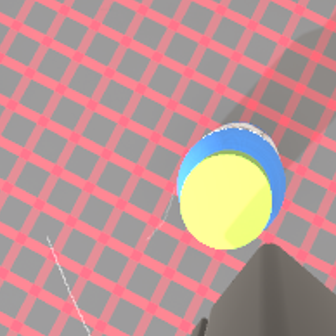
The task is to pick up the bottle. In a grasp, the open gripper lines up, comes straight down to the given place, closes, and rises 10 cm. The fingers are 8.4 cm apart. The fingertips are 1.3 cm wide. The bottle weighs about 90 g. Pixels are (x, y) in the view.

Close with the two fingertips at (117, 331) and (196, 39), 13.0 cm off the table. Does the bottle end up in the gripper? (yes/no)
no
